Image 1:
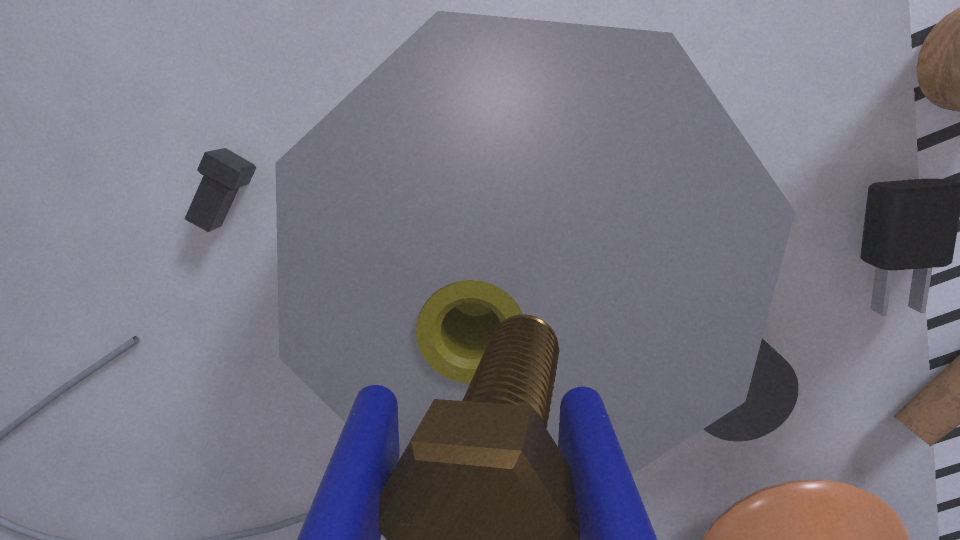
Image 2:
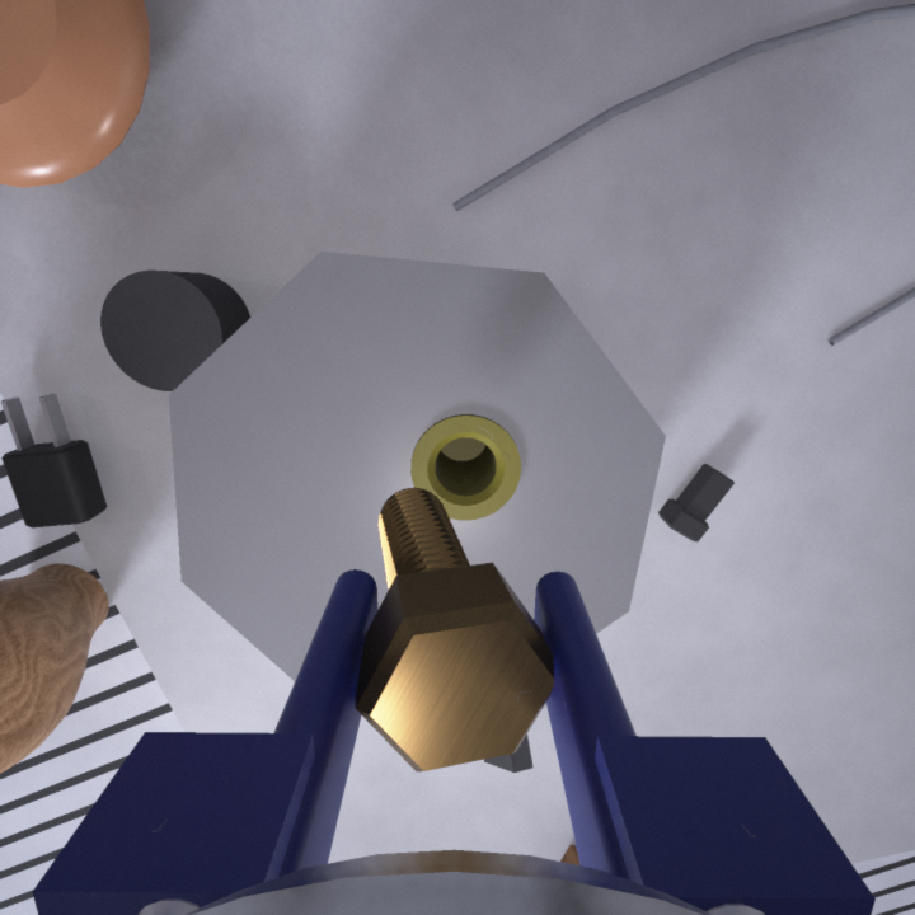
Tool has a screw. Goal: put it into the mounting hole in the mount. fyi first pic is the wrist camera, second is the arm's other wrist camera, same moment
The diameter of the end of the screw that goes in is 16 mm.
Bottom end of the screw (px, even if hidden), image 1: (525,344)
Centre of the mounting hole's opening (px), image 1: (470,334)
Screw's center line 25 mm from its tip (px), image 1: (508,399)
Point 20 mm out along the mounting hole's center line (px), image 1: (467,369)
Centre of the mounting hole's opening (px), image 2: (466,469)
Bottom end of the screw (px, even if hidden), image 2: (412,517)
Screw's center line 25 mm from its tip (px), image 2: (427,569)
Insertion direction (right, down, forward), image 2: [-0.02, -0.30, 0.95]
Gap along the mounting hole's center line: 18 mm
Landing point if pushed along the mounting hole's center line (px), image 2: (416,489)
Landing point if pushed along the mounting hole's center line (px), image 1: (521,315)
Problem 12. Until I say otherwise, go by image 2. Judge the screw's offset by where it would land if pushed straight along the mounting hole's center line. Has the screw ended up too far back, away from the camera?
Yes
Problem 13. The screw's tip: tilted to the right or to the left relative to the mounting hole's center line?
Left
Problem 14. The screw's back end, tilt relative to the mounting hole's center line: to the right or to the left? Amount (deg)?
10° right
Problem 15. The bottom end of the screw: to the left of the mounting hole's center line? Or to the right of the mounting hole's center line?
Left
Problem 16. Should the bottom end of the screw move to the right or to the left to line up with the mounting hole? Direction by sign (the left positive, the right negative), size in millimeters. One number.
-13
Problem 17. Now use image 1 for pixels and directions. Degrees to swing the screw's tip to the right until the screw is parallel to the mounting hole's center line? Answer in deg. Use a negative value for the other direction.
-10
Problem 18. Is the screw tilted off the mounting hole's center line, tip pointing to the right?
Yes
